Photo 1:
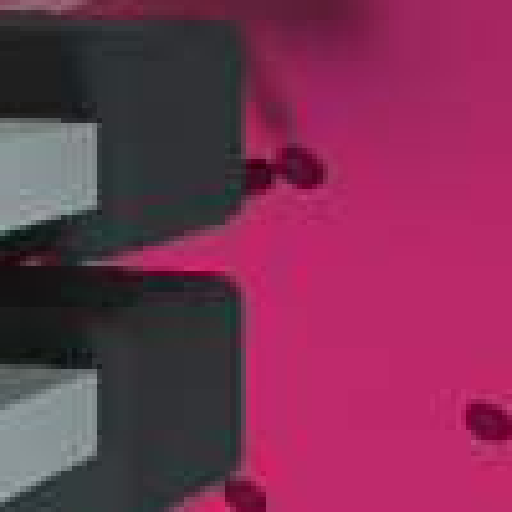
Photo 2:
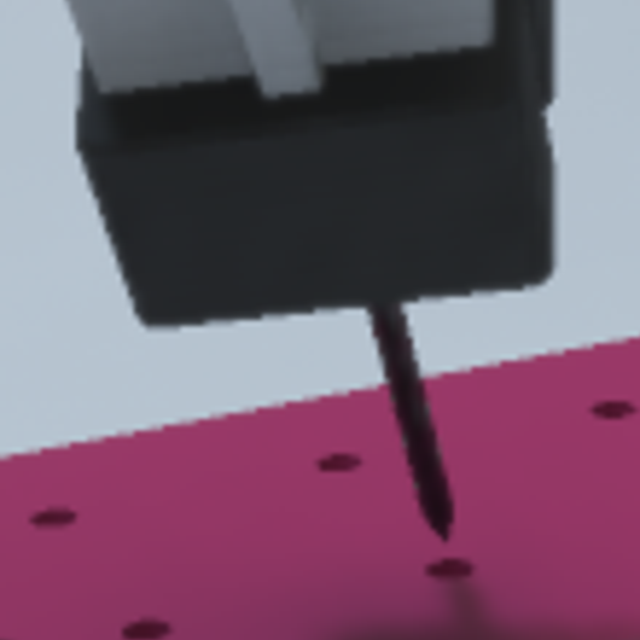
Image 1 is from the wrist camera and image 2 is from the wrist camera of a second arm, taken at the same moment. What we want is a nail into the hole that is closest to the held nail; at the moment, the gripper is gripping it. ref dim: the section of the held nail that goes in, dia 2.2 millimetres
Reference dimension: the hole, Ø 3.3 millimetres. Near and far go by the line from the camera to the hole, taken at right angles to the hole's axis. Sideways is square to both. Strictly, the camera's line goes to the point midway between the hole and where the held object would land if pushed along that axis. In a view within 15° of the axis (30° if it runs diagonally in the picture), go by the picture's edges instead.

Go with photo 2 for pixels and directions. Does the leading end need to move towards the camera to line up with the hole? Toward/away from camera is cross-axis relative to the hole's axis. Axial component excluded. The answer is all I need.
no
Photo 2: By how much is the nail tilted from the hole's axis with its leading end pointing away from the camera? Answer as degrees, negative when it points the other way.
31
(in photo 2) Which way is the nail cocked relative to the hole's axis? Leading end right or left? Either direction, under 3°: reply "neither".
right
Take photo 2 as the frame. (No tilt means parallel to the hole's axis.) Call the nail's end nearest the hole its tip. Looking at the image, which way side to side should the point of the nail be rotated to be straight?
Left
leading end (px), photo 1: [277, 170]
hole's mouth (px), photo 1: [299, 167]
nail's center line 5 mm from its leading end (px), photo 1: [248, 178]
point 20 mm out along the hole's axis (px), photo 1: [166, 375]
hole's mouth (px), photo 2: [450, 569]
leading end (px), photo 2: [446, 540]
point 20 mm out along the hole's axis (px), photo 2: [439, 275]
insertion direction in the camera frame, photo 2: [0.07, 0.84, 0.53]
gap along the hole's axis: 2.8 mm
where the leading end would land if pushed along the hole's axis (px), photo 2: [447, 580]
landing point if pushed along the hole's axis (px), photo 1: [294, 144]
